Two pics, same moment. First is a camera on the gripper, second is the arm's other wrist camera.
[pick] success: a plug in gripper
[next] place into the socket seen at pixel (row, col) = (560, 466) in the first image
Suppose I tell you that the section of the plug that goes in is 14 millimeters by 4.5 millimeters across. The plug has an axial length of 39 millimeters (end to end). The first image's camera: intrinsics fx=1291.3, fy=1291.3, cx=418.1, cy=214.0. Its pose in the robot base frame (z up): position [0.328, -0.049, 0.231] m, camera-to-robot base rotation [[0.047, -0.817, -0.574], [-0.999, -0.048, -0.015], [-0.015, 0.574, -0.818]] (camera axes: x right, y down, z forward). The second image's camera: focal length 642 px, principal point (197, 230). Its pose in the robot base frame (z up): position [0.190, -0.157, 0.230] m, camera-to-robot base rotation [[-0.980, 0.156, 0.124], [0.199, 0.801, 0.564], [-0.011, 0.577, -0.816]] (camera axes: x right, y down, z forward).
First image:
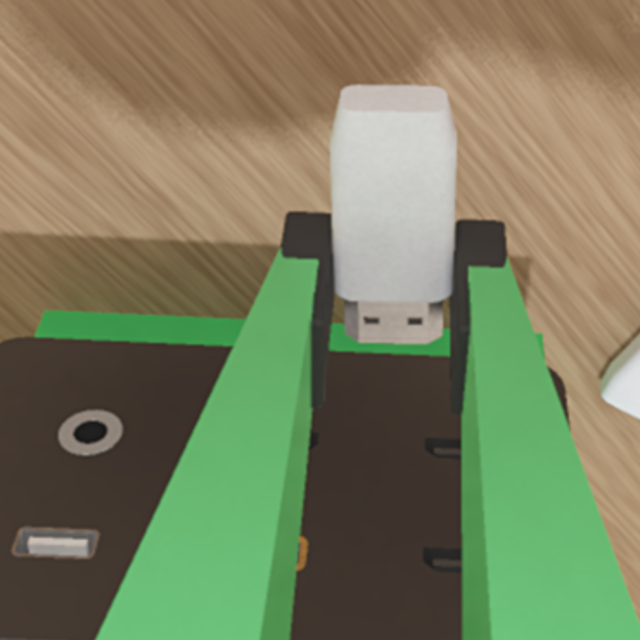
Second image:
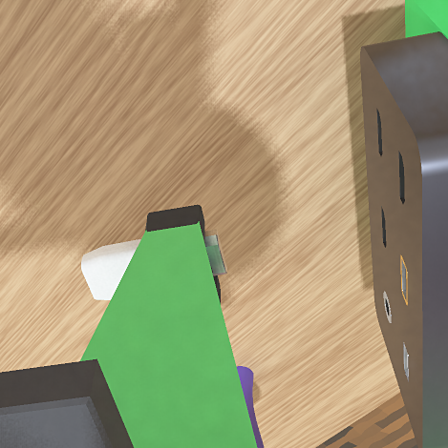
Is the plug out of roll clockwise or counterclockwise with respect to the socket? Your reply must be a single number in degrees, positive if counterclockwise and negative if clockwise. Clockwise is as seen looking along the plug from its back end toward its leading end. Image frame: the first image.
0.2
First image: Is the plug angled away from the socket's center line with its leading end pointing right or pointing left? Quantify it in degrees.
Right, 2.2 degrees
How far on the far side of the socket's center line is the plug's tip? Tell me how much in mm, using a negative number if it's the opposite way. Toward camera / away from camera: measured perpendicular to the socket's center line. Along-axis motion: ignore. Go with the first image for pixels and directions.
-1.6
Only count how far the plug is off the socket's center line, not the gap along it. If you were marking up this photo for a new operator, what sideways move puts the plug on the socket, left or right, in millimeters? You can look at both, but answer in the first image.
Right, 14.0 mm
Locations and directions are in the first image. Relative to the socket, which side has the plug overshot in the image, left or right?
Left
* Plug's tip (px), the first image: (393, 334)
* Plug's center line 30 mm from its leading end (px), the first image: (393, 158)
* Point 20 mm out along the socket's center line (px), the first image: (475, 477)
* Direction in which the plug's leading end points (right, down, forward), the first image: [-0.01, 0.82, 0.57]
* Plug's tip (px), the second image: (222, 253)
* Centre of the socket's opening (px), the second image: (401, 180)
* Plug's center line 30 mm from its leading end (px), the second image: (119, 271)
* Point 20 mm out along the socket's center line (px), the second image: (324, 192)
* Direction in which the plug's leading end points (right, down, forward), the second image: [0.97, -0.18, -0.15]
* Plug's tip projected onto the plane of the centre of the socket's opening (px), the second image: (403, 225)
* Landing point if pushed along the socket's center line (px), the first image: (382, 561)
